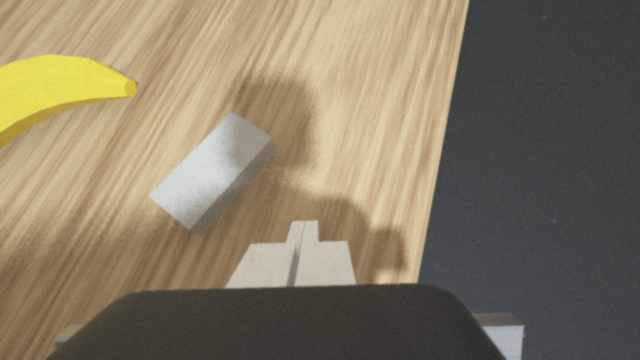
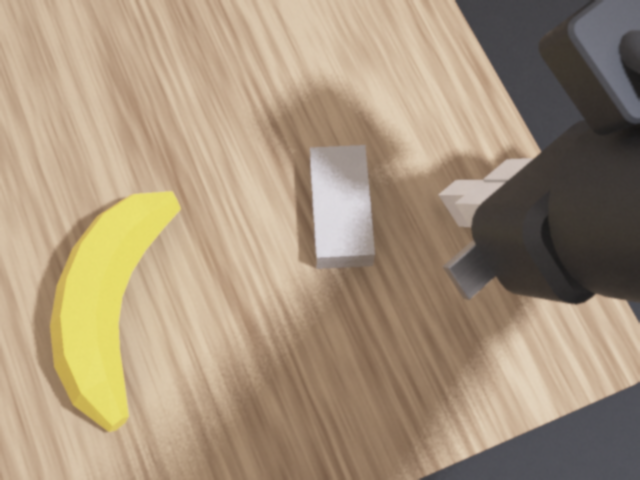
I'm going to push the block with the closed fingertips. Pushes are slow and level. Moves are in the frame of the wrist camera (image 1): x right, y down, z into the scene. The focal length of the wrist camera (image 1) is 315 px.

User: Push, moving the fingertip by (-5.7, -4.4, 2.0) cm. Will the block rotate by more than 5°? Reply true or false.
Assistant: true
